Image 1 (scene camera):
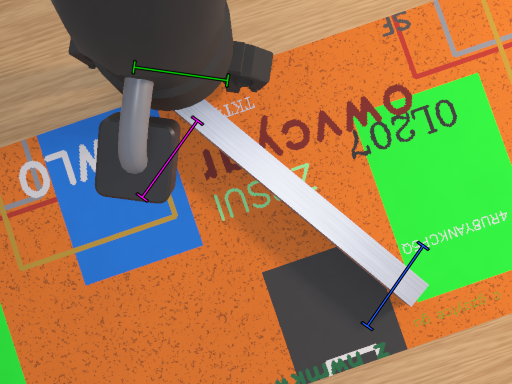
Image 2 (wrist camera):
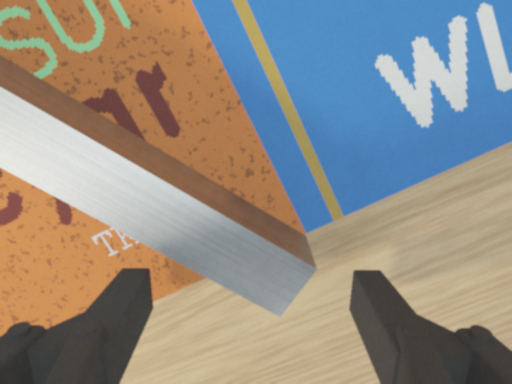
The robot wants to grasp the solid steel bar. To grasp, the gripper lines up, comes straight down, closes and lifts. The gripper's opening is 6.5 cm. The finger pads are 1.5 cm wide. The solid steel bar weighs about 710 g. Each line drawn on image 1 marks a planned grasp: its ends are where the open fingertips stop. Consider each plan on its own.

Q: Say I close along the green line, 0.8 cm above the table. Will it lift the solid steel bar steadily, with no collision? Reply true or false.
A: false

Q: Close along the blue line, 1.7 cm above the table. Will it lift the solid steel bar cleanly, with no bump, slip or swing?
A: No.

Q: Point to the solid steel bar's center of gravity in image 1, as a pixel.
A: (287, 187)
